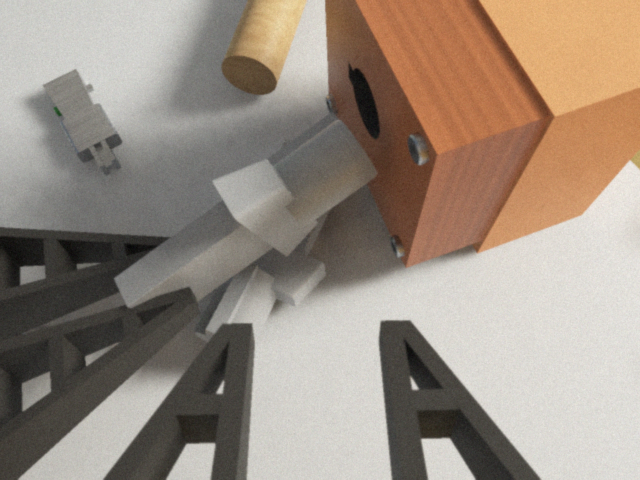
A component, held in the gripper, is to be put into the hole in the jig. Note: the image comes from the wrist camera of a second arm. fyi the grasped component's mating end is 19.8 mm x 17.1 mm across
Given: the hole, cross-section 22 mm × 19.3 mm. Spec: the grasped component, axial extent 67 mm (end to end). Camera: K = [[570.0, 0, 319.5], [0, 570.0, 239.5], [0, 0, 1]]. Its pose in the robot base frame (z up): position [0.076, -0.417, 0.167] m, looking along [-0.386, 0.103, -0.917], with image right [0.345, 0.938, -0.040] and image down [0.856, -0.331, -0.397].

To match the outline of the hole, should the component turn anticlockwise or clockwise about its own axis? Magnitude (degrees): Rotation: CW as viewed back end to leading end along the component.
1° anticlockwise
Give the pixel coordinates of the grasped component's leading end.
[358, 146]
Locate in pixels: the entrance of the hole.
[365, 104]
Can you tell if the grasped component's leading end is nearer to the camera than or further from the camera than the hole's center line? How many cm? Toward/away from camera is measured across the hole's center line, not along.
0.89 cm nearer
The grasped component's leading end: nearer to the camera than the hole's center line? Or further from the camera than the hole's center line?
nearer
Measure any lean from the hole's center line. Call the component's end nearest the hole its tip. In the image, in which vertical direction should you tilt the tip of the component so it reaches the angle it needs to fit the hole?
Down
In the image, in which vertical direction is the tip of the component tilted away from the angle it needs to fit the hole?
Up
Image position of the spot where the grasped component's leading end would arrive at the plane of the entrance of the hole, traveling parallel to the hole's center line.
[385, 137]
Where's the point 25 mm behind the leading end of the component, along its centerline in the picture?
[277, 204]
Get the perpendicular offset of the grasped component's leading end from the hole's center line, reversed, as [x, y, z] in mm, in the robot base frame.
[-12.9, 0.0, -2.3]
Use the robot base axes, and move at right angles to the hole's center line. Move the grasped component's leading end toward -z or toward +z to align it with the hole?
-z
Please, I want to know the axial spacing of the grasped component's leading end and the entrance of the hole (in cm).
0.72
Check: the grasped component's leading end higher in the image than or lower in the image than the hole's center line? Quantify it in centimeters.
0.97 cm lower
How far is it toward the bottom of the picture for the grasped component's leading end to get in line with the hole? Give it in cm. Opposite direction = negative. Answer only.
-0.97
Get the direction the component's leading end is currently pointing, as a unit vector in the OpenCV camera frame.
[0.82, -0.57, -0.08]
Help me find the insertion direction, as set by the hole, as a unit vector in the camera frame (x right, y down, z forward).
[0.94, -0.33, 0.10]
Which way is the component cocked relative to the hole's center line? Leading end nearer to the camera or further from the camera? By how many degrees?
8° nearer
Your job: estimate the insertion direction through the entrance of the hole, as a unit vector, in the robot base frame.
[0.00, 1.00, 0.00]
